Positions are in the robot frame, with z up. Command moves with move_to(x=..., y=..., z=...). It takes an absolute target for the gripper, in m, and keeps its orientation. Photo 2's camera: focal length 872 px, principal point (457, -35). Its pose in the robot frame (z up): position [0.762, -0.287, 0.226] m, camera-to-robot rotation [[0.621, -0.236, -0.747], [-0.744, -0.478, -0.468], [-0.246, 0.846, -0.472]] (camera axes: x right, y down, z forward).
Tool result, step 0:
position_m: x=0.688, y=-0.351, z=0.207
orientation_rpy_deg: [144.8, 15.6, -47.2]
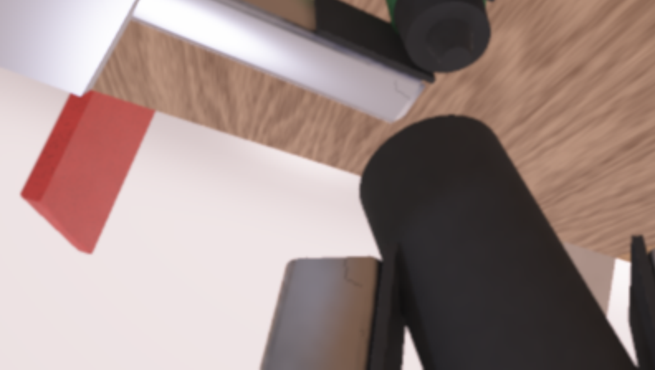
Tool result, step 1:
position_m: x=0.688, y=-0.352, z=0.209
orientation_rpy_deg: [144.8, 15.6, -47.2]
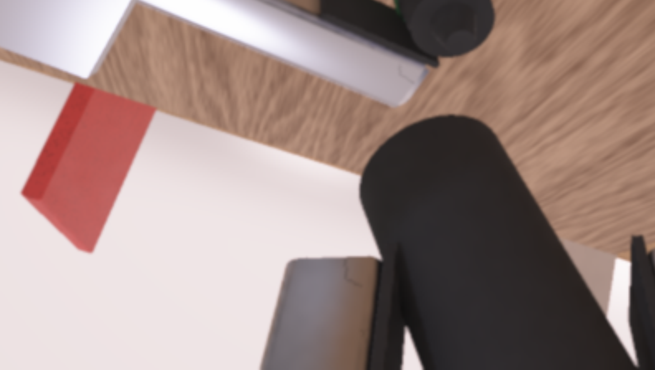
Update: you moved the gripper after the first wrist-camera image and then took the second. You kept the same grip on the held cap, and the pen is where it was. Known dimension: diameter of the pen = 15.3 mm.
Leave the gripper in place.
move_to(x=0.688, y=-0.352, z=0.209)
